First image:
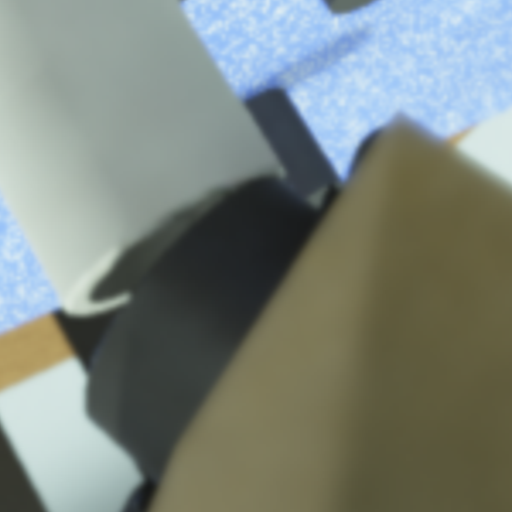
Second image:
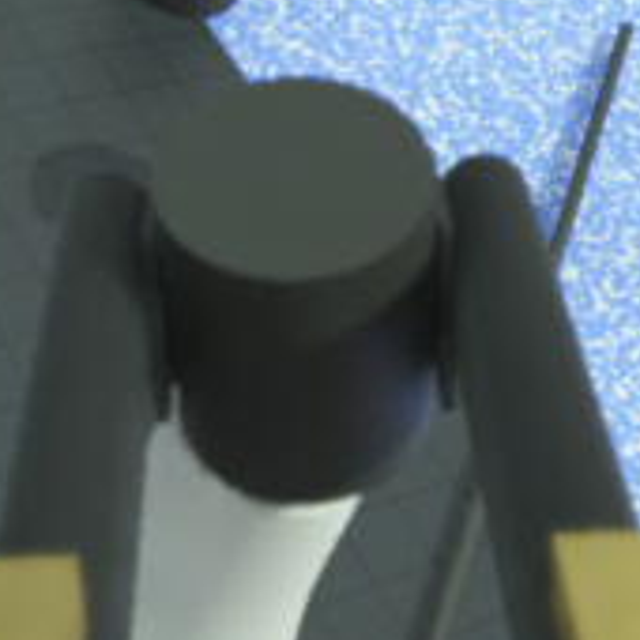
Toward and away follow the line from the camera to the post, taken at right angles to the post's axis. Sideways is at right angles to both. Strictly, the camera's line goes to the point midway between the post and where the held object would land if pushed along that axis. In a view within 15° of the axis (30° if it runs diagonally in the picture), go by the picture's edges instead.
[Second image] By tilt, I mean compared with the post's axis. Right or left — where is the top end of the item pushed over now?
It is pushed over to the left.

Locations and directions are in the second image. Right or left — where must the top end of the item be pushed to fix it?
It must be pushed to the right.

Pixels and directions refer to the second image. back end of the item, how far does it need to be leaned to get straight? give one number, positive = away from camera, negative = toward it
+9°

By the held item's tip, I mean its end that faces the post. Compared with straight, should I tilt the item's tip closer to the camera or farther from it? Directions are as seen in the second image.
Closer to the camera.

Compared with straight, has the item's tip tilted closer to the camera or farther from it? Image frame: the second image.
Farther from the camera.

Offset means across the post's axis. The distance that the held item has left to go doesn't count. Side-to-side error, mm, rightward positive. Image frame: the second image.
1.5 mm

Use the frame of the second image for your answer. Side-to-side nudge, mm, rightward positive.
-1.5 mm
